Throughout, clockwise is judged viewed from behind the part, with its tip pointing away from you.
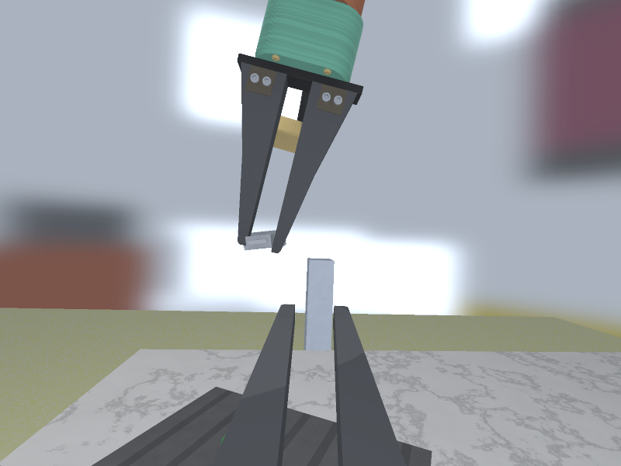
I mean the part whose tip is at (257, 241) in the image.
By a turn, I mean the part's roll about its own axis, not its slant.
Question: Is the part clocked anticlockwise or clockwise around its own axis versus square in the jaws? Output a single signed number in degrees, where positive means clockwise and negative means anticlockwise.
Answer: 20
